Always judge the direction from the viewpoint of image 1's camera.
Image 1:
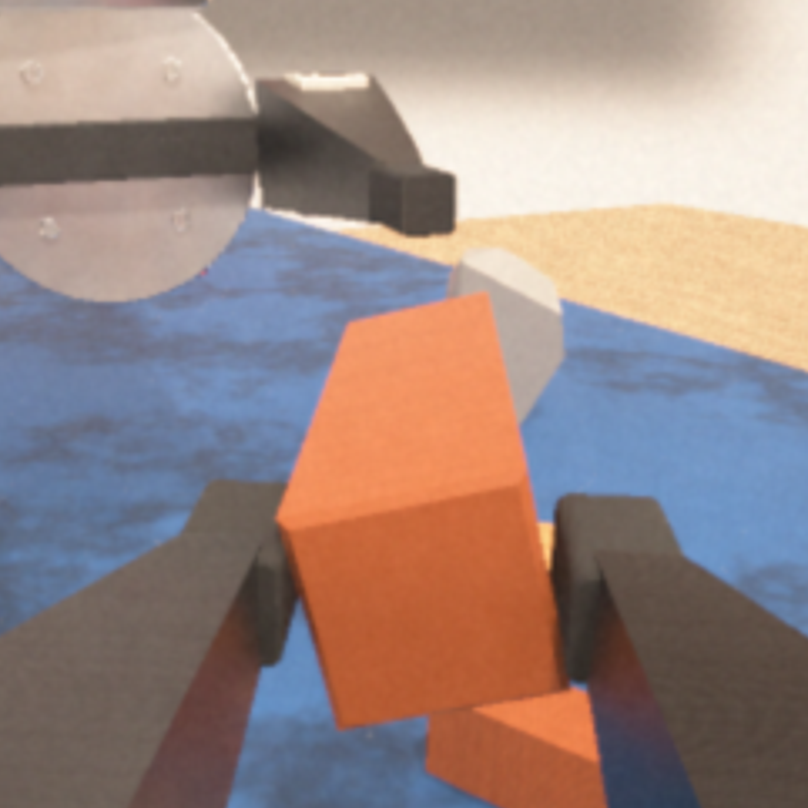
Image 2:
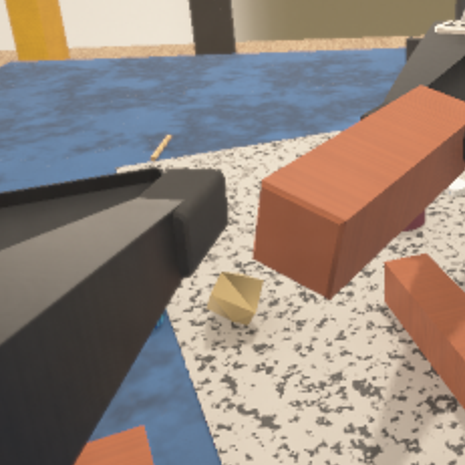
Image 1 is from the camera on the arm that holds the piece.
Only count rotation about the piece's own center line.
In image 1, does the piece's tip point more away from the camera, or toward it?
away

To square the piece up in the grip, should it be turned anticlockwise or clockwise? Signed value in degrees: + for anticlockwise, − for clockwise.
-15

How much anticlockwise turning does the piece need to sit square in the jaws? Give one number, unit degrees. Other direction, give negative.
-15
